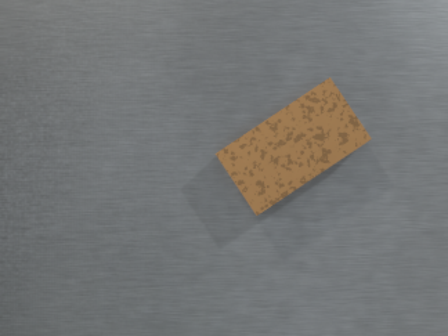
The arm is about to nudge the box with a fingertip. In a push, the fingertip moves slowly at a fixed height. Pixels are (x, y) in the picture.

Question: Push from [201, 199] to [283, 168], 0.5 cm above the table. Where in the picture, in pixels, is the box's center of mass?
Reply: [292, 147]

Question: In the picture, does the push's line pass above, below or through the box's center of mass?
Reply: Below it

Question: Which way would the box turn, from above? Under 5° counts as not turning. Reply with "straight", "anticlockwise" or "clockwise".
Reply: anticlockwise
